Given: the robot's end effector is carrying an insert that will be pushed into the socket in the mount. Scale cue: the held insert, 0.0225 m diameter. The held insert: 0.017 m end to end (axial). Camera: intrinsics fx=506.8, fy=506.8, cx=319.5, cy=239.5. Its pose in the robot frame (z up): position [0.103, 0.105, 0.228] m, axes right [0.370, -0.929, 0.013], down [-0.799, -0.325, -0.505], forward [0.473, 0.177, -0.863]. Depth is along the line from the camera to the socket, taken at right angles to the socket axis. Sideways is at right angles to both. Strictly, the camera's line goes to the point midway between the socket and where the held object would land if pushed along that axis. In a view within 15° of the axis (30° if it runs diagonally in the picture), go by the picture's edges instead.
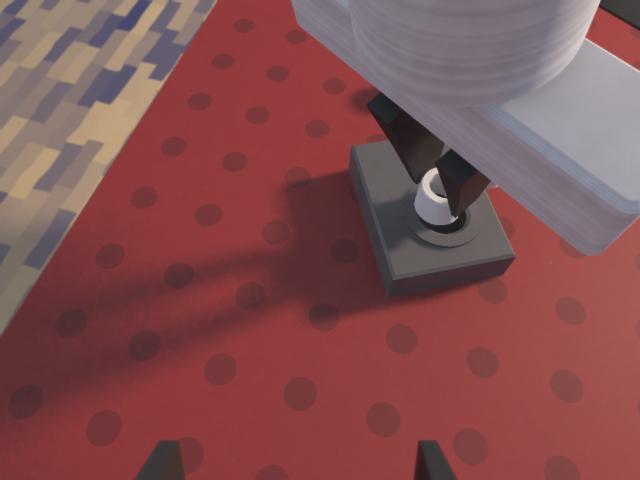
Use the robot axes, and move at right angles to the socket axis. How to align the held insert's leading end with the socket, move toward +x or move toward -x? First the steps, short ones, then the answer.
Move to the right ≈ 3.8 mm, along [-0.04, -1.00, 0.00]
Move further from the camera ≈ -2.1 mm, along [1.00, -0.04, 0.00]
x: 3.8 × -0.04 + -2.1 × 1.0 = -2.3 mm
Answer: -x

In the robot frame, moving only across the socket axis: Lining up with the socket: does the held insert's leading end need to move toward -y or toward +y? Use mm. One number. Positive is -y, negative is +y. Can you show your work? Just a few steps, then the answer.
Move to the right ≈ 3.8 mm, along [-0.04, -1.00, 0.00]
Move further from the camera ≈ -2.1 mm, along [1.00, -0.04, 0.00]
y: 3.8 × -1.0 + -2.1 × -0.04 = -3.7 mm
Answer: +3.7

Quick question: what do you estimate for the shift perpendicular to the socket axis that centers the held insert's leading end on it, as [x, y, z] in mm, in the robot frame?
[-2.2, -3.7, 0.0]

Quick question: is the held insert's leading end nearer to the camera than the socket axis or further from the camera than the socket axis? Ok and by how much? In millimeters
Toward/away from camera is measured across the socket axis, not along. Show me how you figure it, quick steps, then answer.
Lower end at (437, 205), socket at (443, 211)
Gap along the axis ≈ 0.1 mm
Pushed straight in, it lands at (437, 205)
Its miss has a component of 3.5 px further from the camera
Scale that way ≈ 1.67 px/mm
Offset = 3.5 / 1.67 = 2.1 mm
Answer: further, 2.1 mm

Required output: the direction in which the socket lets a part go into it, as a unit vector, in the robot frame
[0.00, 0.00, -1.00]

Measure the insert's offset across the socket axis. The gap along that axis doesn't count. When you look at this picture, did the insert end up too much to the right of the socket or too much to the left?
left
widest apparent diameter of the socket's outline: 48 px
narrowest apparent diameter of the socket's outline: 38 px
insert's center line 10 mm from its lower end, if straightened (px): (442, 193)
